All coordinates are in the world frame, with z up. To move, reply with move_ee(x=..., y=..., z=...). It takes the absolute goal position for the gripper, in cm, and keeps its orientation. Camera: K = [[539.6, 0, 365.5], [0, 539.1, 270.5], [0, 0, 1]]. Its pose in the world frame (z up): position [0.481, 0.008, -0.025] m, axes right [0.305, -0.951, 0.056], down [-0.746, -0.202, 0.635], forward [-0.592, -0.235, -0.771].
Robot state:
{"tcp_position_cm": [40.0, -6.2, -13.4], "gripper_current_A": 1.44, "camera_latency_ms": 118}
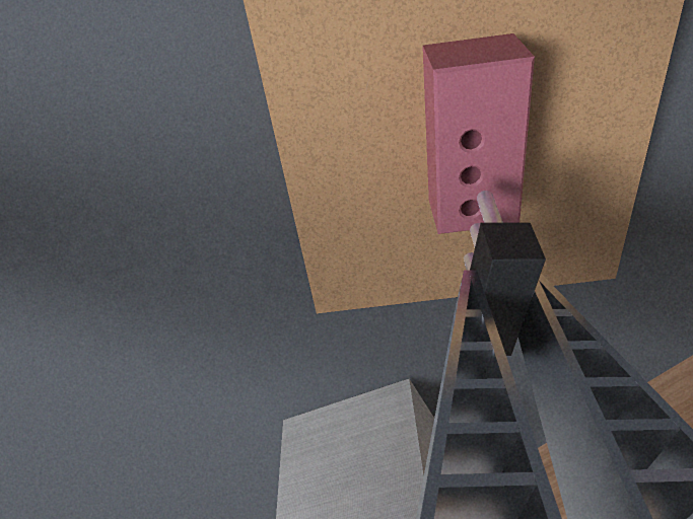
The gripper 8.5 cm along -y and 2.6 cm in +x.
move_ee(x=42.6, y=-14.7, z=-13.4)
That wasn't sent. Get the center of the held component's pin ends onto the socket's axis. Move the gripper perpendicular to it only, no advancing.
move_ee(x=41.2, y=-5.7, z=-13.4)
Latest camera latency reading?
118 ms
